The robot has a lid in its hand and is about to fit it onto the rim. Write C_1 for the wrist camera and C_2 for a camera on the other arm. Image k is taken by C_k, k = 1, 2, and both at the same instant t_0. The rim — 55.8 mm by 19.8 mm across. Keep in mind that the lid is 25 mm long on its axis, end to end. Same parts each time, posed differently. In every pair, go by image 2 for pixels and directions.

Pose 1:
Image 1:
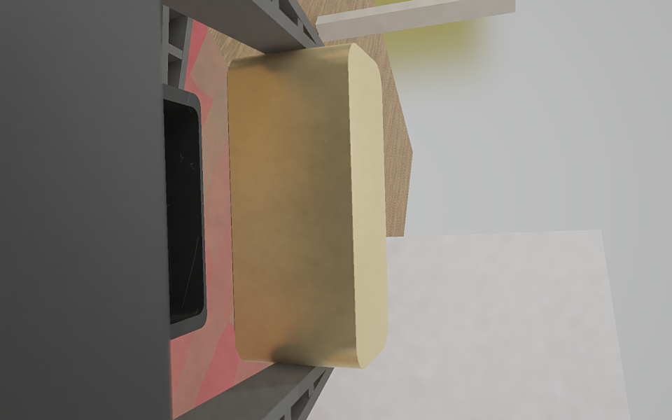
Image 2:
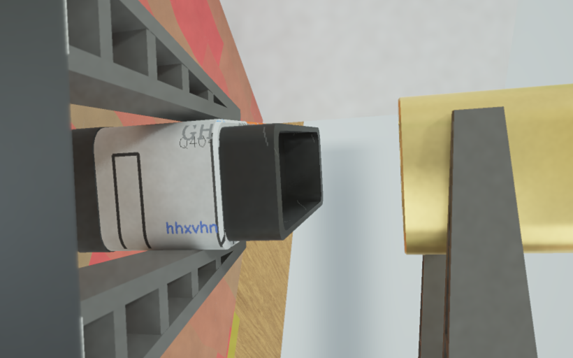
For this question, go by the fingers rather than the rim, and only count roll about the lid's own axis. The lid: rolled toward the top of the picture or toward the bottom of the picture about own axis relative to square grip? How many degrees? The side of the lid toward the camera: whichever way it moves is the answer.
0°
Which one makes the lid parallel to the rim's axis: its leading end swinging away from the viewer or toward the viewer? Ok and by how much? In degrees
0°
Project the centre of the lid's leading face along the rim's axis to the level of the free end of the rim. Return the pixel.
[304, 172]

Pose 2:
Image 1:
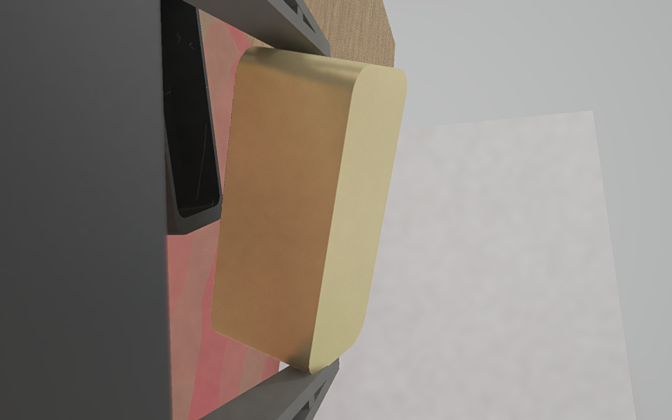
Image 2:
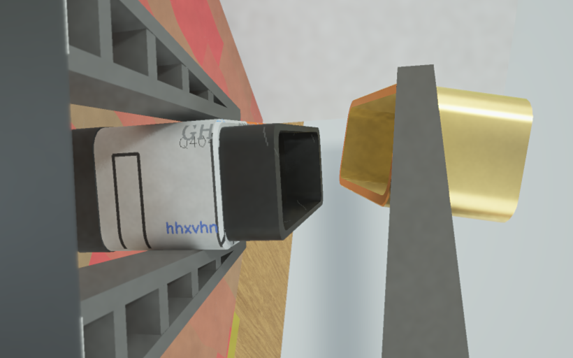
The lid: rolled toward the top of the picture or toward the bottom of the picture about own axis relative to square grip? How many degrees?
9° down
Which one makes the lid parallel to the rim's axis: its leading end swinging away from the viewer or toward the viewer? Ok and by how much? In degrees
15° away
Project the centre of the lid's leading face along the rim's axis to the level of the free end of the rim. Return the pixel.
[317, 146]

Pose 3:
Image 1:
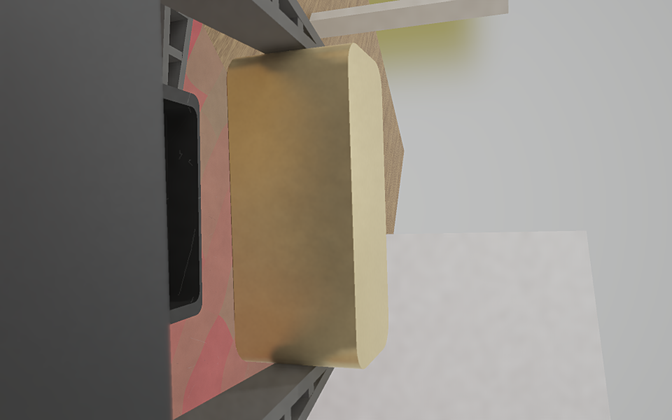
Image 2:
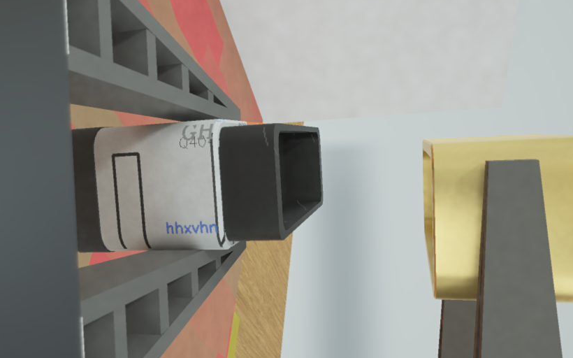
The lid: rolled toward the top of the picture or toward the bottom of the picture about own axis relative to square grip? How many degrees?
0°
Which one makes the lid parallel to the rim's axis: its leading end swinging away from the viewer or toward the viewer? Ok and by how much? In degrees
1° toward
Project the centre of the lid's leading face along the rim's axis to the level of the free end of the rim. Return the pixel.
[307, 206]

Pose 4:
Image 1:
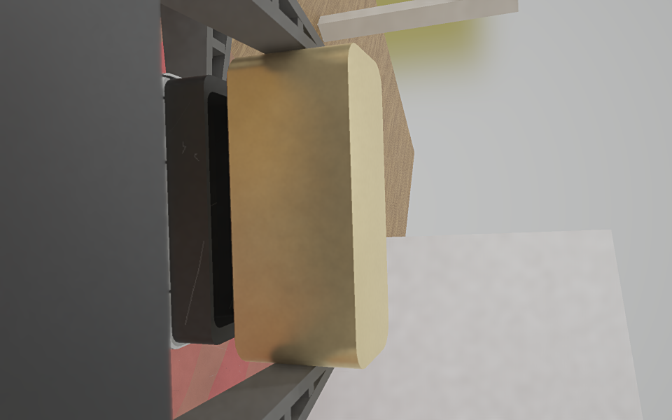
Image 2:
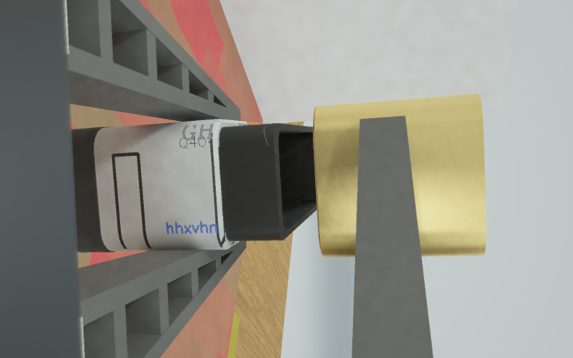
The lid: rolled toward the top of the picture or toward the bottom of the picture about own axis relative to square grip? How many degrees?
0°
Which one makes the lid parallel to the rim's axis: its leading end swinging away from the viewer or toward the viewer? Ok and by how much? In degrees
0°
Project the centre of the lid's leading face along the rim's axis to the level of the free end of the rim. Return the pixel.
[304, 173]

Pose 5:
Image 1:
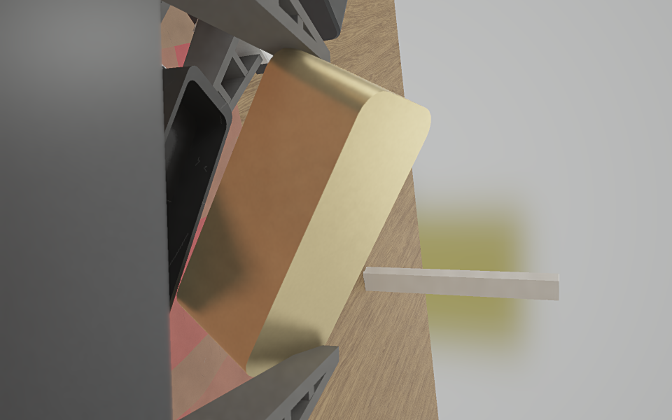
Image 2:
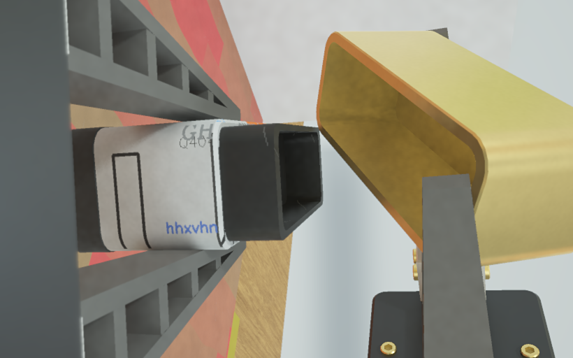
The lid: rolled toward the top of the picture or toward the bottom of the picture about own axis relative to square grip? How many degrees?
5° up
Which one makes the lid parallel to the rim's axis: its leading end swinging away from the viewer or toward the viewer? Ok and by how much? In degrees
31° away
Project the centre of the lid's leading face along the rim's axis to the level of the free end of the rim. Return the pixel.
[298, 139]
